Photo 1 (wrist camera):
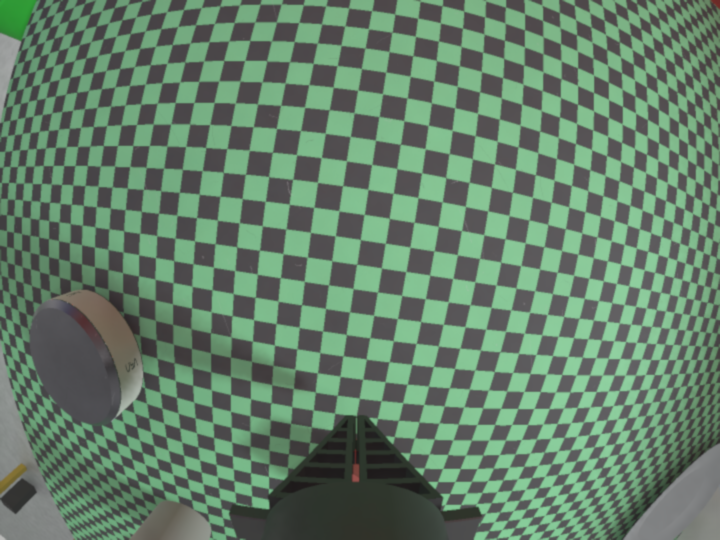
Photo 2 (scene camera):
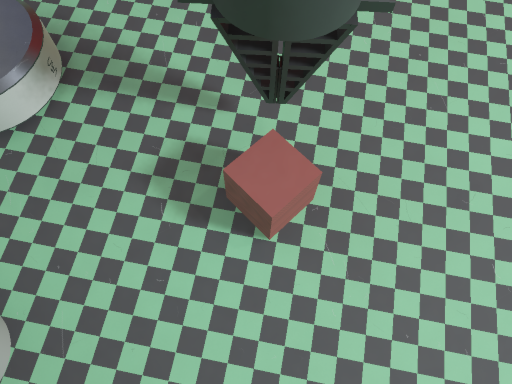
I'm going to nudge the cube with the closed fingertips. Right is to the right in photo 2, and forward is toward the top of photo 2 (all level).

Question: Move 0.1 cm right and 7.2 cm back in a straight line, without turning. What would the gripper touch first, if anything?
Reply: The cube
